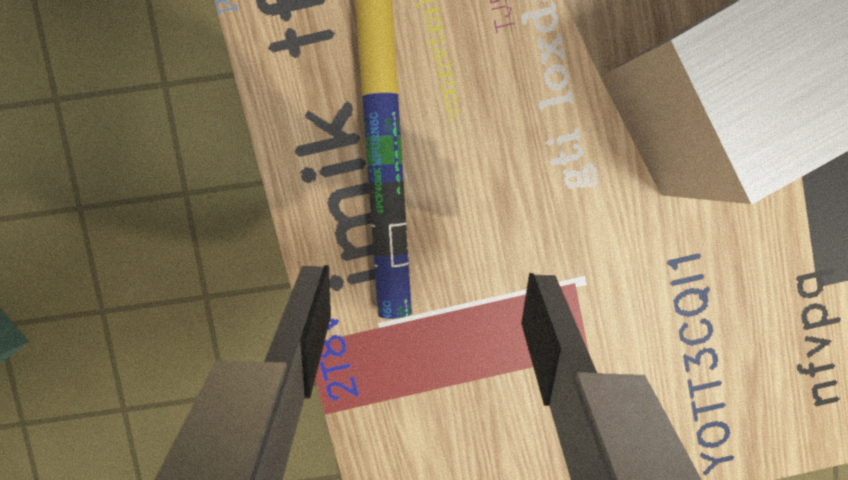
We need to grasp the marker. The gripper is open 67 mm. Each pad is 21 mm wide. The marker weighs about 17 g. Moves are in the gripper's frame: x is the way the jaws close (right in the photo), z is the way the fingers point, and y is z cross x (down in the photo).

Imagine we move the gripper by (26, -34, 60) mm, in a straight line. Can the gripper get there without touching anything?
Yes

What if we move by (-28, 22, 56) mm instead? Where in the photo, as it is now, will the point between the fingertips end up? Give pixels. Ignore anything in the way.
(362, 265)

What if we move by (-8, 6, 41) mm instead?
(406, 253)

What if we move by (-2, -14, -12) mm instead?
(423, 278)

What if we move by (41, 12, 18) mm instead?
(531, 300)
